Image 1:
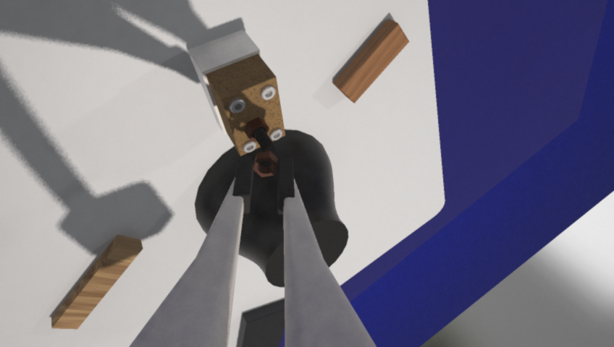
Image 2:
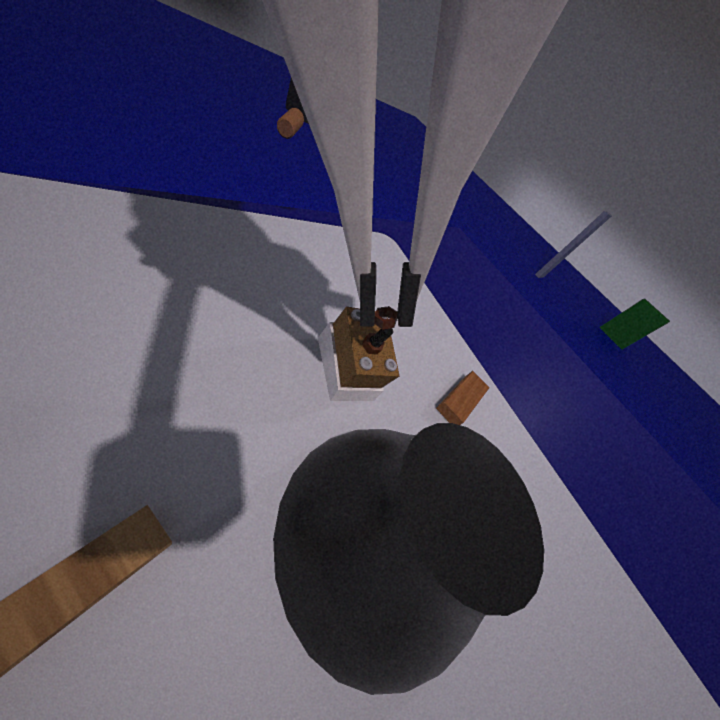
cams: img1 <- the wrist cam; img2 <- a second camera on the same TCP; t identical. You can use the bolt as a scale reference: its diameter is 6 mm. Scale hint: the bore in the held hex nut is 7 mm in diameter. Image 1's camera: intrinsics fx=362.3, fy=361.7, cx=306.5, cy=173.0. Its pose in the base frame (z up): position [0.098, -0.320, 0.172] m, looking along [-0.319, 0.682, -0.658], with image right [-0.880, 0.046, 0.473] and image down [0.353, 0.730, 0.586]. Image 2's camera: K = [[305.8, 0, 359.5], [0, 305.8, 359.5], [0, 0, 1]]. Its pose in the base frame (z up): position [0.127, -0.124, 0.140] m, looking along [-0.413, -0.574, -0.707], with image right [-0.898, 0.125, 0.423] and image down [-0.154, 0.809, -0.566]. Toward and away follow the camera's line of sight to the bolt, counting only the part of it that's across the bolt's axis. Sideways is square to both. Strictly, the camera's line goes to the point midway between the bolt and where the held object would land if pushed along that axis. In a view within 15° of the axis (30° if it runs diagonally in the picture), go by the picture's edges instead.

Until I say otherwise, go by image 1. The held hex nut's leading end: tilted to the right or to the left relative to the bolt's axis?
right

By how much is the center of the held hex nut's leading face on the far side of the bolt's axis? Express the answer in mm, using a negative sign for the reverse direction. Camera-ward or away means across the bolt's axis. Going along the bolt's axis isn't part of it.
-1.7

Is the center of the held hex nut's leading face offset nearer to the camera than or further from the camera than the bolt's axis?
nearer

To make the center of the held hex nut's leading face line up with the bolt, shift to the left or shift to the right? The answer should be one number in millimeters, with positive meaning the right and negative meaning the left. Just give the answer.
4.2

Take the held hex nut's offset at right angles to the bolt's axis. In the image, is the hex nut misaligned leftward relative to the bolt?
Yes

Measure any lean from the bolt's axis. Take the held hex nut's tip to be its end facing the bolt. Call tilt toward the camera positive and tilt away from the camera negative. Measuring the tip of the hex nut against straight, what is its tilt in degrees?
-25°

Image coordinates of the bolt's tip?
[270, 150]

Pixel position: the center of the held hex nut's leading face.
[265, 160]

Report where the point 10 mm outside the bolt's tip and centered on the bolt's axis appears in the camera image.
[280, 165]

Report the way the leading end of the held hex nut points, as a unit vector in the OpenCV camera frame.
[-0.06, -0.59, 0.81]

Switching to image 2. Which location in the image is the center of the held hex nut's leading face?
[385, 322]

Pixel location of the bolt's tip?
[388, 329]

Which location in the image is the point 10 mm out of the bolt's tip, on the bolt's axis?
[400, 319]

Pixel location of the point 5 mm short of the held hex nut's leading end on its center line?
[386, 313]

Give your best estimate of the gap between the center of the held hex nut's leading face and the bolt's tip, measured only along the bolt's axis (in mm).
4.6

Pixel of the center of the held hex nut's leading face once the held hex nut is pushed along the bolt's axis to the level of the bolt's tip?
[380, 327]

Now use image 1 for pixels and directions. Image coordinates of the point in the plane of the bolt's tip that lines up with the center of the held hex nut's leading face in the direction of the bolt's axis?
[261, 153]

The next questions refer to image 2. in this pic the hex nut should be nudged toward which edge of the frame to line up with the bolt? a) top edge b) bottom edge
b
